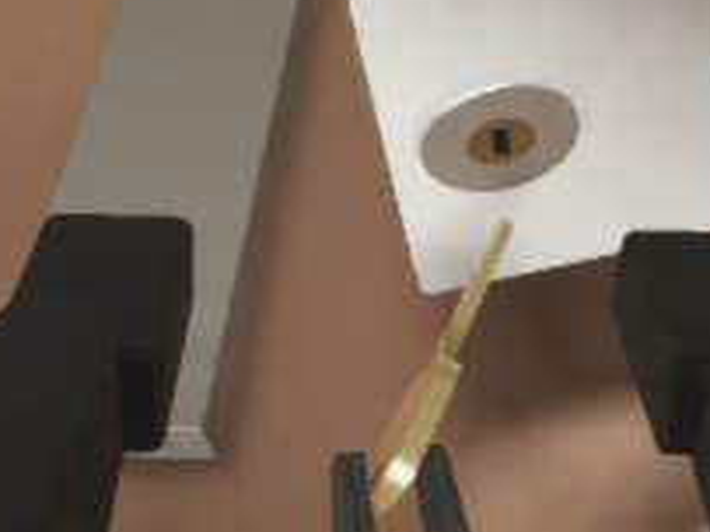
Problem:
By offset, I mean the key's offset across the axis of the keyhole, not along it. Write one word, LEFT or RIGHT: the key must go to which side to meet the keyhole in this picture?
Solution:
RIGHT

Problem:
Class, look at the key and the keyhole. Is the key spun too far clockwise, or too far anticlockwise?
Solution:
clockwise

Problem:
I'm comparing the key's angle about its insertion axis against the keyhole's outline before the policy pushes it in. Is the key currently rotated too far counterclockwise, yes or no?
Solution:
No.

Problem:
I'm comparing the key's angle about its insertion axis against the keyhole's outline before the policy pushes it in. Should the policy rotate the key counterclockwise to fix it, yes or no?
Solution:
Yes.

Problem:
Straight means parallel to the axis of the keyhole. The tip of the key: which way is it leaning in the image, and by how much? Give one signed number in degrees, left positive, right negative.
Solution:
-32°
